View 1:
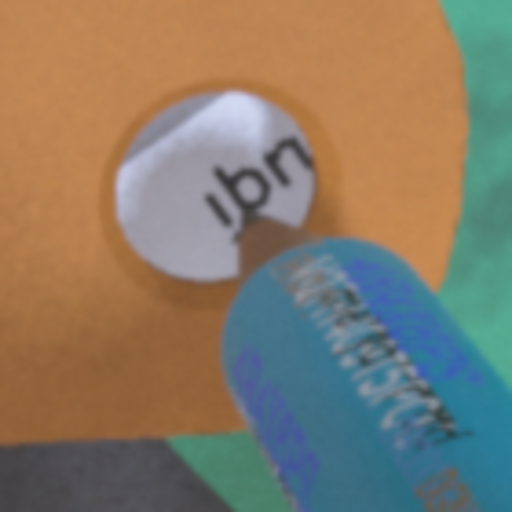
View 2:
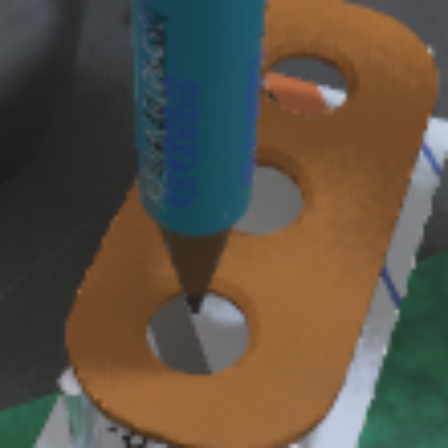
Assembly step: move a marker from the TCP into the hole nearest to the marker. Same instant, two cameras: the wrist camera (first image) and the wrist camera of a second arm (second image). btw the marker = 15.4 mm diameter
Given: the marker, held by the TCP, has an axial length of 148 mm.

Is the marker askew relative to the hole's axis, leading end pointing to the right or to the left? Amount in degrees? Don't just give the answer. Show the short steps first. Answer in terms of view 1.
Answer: Leading end at x=249, y=219
50 mm back along its center line: x=399, y=446
If it were straight, that would be at x=412, y=440
The difference has a component of 12.7 px to the left
At about 15.58 px/mm, that's 12.7 / 15.58 = 0.8 mm
Its back end leans asin(0.8 / 50) = 1° that way, so its leading end points to the right
Answer: Right, 1°
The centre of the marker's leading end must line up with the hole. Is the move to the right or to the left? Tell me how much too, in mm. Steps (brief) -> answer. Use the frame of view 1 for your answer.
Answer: Leading end at x=249, y=219, hole at x=222, y=195
Gap along the axis ≈ 6.0 mm
Pushed straight in, it lands at x=234, y=198
Its miss has a component of 11.1 px to the right
Scale that way ≈ 12.3 px/mm
Offset = 11.1 / 12.3 = 0.9 mm
Answer: Left, 0.9 mm
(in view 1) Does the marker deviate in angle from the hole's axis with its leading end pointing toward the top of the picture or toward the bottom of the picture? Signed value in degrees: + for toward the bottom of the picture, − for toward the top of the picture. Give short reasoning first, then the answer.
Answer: Leading end at x=249, y=219
50 mm back along its center line: x=399, y=446
If it were straight, that would be at x=412, y=440
The difference has a component of 4.0 px toward the bottom of the picture
At about 14.74 px/mm, that's 4.0 / 14.74 = 0.3 mm
Its back end leans asin(0.3 / 50) = 0° that way
Answer: 0
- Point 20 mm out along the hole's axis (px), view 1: x=275, y=268
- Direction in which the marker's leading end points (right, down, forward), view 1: [-0.39, -0.21, 0.90]
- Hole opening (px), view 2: x=198, y=325
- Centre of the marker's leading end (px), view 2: x=195, y=309
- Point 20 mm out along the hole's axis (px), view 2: x=199, y=254
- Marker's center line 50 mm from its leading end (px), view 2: x=197, y=86
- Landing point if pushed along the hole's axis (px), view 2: x=194, y=329
